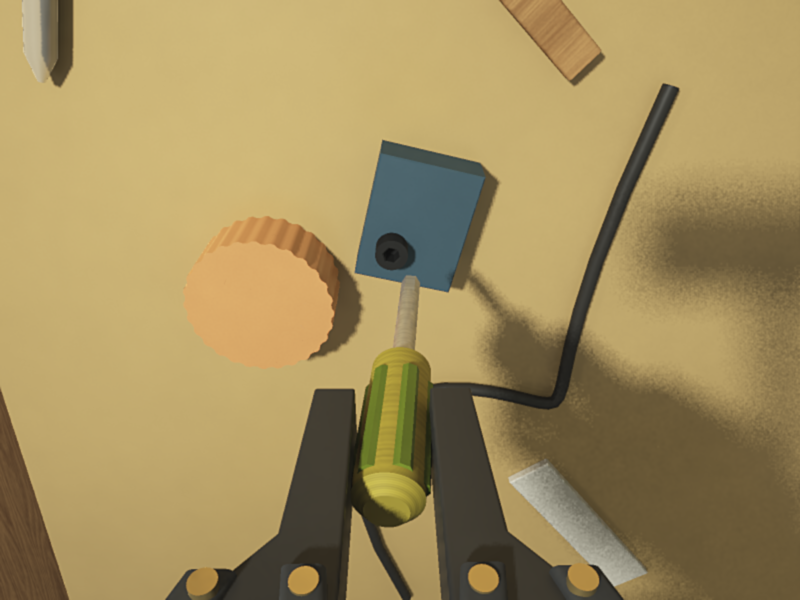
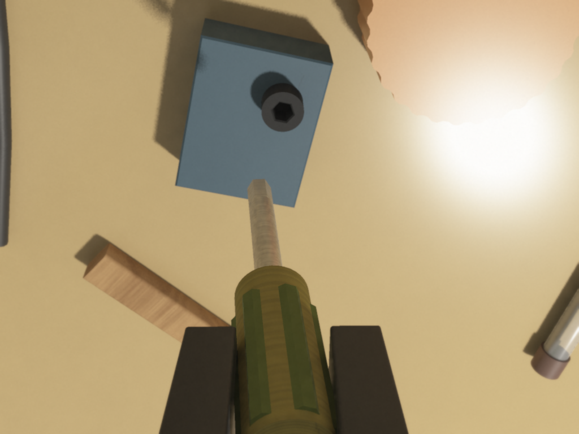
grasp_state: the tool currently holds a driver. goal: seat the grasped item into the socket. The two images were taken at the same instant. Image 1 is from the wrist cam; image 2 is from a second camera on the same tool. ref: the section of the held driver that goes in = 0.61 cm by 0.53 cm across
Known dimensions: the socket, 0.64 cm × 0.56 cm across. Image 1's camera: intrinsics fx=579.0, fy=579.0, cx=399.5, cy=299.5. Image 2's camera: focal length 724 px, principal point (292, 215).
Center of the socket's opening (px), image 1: (391, 255)
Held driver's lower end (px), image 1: (410, 282)
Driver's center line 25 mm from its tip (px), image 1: (406, 324)
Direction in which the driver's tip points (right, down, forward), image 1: [0.07, -0.52, 0.85]
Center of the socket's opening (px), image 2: (282, 112)
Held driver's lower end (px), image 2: (258, 187)
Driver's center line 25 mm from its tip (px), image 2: (265, 239)
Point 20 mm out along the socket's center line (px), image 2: (284, 141)
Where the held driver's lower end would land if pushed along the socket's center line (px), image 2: (259, 134)
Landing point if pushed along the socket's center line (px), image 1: (409, 239)
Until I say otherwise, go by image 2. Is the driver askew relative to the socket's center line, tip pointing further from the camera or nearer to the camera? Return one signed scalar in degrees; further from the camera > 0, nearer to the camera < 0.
0
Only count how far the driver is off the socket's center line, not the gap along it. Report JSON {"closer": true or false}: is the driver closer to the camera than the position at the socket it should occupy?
{"closer": false}
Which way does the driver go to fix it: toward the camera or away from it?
Toward the camera, 6.9 mm.
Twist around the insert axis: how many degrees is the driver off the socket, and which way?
13°, counterclockwise
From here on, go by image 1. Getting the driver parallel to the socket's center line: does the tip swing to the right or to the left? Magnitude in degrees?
Left, 4°
